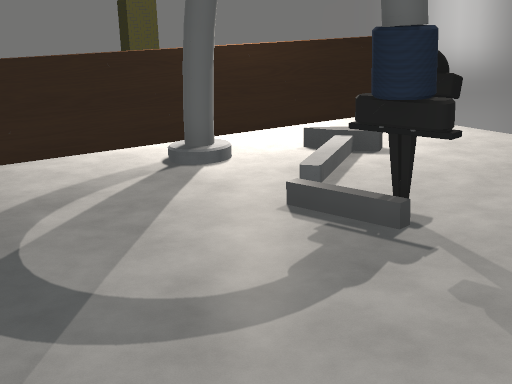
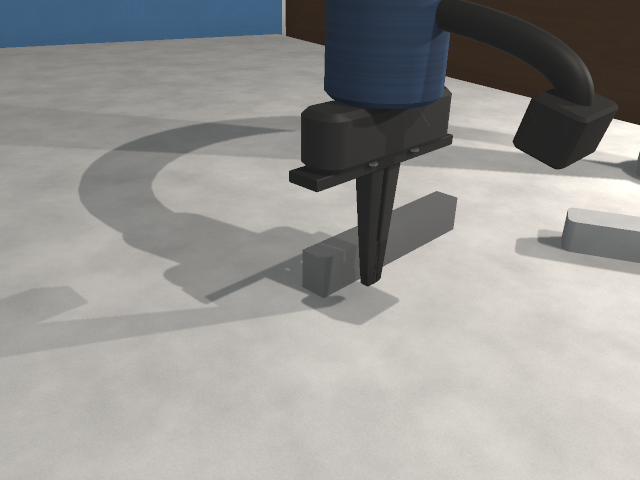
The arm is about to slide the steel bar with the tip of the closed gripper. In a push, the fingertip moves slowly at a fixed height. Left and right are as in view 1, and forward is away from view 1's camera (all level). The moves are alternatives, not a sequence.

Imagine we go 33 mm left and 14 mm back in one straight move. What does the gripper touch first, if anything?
The steel bar

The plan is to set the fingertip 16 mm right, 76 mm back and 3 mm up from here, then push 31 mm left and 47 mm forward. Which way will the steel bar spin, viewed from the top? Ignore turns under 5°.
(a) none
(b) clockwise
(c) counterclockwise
a

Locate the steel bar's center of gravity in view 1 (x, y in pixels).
(344, 201)
